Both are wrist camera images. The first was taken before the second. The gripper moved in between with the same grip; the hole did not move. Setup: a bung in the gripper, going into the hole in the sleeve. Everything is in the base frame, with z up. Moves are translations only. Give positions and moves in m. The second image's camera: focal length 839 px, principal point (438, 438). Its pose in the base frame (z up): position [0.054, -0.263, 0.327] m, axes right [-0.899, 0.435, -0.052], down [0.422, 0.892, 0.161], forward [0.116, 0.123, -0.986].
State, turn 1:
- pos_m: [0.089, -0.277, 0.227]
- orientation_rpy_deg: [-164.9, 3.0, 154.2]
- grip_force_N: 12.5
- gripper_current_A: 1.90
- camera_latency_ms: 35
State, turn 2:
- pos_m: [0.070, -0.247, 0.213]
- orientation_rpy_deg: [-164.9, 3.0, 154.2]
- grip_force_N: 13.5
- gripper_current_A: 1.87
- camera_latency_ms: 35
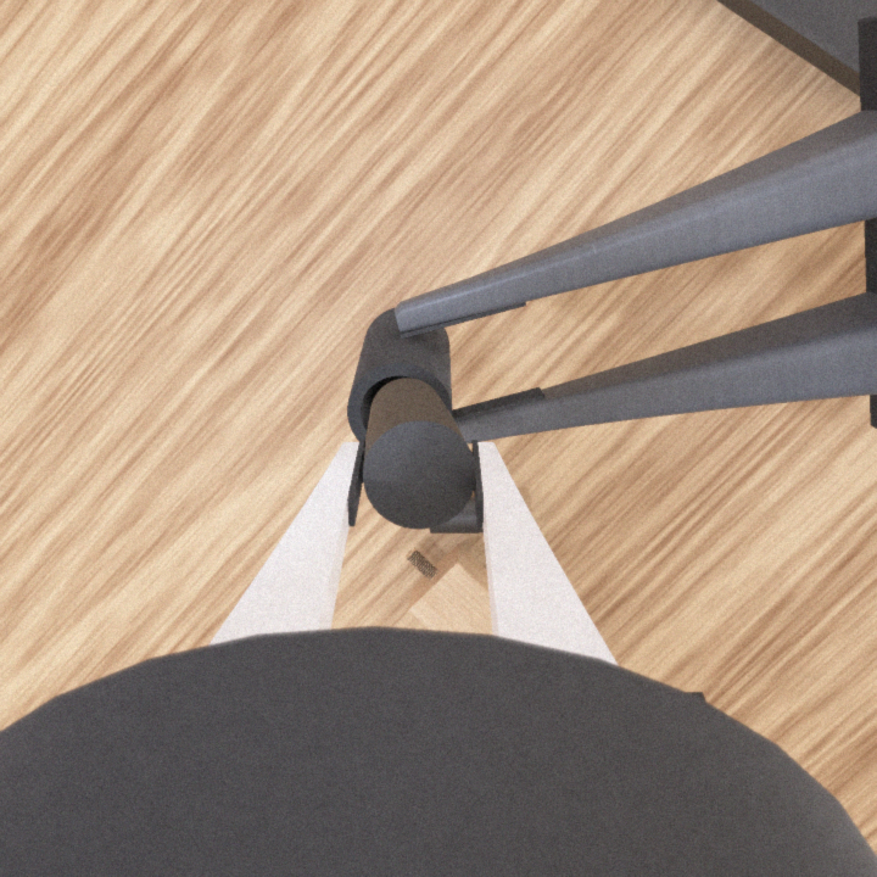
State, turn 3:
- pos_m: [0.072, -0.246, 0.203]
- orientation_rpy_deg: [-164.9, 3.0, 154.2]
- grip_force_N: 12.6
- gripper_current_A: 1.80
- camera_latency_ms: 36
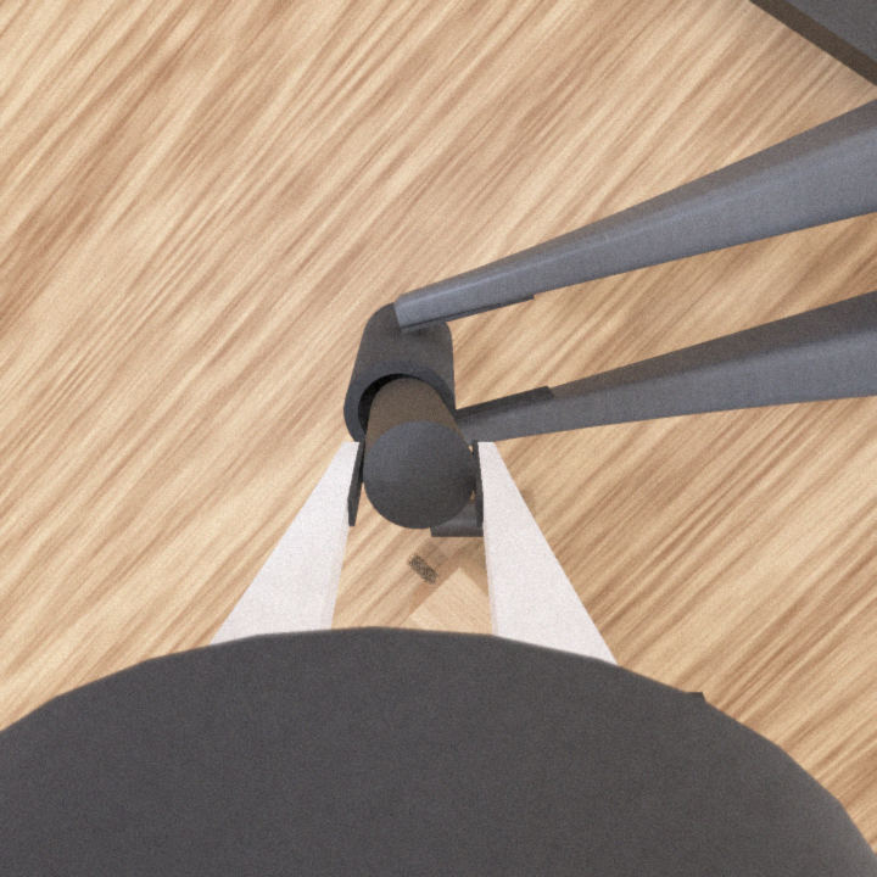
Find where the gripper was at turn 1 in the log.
[0.089, -0.277, 0.227]

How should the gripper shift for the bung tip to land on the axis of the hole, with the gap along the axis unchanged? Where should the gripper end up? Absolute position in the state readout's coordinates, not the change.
[0.074, -0.246, 0.203]
